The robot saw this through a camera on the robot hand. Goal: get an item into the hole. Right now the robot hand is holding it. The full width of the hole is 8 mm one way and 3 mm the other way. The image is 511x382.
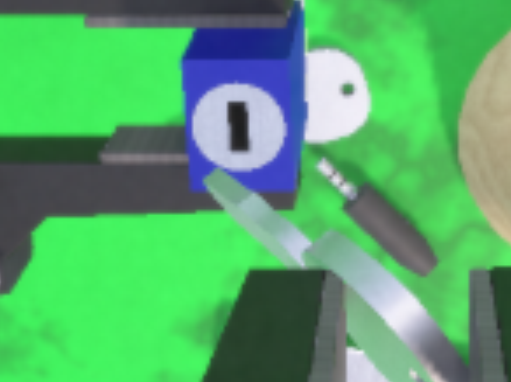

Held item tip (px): (214, 179)
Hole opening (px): (238, 127)
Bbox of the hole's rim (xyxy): [226, 101, 250, 152]
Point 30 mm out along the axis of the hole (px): (212, 214)
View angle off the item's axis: 37°
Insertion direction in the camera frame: [0.04, -0.46, 0.89]
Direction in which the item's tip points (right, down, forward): [-0.53, -0.45, 0.72]
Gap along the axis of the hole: 25.3 mm
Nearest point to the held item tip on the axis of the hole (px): (216, 199)
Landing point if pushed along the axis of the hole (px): (236, 109)

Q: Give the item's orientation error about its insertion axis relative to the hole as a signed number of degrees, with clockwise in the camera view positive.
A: -26°

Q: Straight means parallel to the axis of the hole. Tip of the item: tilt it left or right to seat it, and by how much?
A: Right by 34°

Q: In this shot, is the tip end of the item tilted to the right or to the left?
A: It's tilted to the left.

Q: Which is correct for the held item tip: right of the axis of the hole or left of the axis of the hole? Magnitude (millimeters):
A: 1.1 mm left

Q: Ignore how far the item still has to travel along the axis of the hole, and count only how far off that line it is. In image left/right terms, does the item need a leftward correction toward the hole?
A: No

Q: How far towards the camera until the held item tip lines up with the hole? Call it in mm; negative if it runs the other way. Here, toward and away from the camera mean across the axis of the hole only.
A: -2.6

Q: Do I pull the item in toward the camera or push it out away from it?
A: Push it out away from the camera, 2.6 mm.

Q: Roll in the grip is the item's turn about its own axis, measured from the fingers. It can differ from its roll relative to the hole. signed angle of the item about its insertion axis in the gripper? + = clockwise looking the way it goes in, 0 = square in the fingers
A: -25°

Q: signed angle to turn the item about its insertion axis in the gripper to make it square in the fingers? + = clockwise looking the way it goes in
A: +25°

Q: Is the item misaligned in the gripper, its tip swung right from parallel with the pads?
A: No
